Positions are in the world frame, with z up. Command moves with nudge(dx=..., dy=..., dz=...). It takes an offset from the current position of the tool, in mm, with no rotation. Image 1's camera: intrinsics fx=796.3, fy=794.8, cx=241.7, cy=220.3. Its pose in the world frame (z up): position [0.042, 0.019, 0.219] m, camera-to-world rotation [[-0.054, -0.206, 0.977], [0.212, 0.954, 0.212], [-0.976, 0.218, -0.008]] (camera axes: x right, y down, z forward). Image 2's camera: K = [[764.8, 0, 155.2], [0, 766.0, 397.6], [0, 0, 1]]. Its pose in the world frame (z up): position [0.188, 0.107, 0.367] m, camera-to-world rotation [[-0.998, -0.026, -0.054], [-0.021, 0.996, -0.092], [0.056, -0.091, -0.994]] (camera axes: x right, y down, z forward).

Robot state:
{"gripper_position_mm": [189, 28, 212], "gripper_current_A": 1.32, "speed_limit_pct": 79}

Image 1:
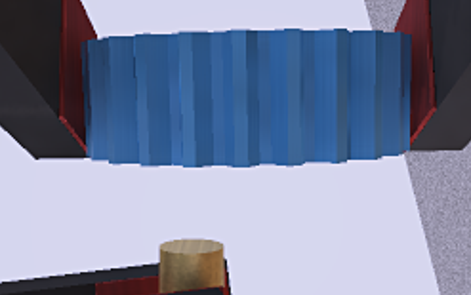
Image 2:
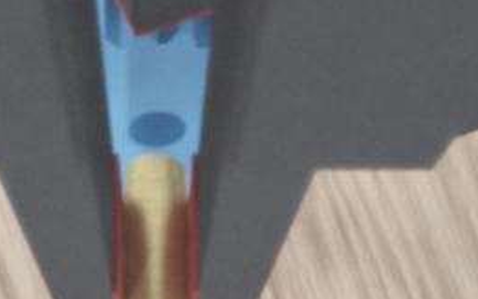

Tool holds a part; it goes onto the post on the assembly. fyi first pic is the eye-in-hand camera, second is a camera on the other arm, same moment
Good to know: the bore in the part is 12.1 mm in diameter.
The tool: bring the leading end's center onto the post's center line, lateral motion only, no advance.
nudge(dx=1, dy=-2, dz=10)
